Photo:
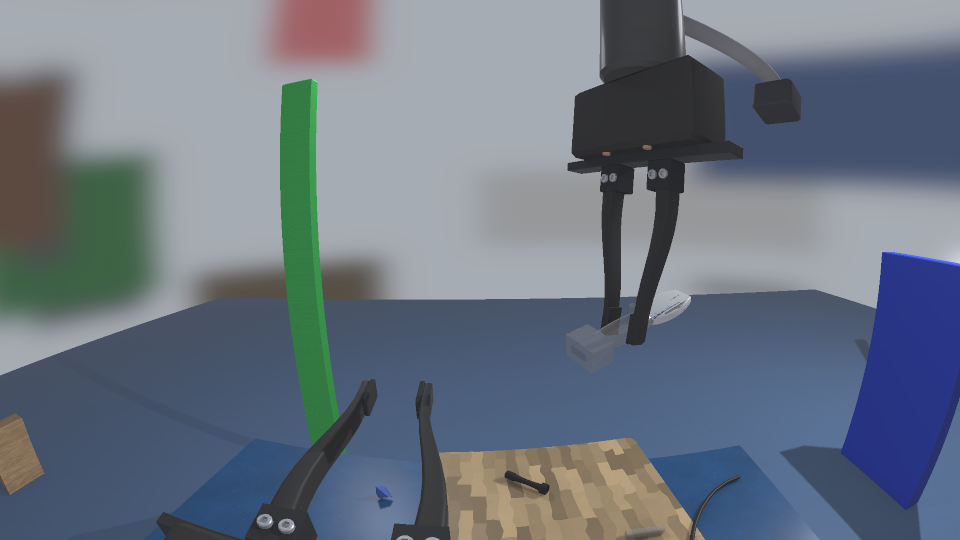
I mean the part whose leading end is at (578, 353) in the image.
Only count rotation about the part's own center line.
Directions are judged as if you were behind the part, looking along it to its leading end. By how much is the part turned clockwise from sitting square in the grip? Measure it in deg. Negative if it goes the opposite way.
-13
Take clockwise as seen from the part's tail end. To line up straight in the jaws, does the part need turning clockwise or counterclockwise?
clockwise
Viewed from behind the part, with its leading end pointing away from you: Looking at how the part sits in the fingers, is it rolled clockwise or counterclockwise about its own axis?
counterclockwise
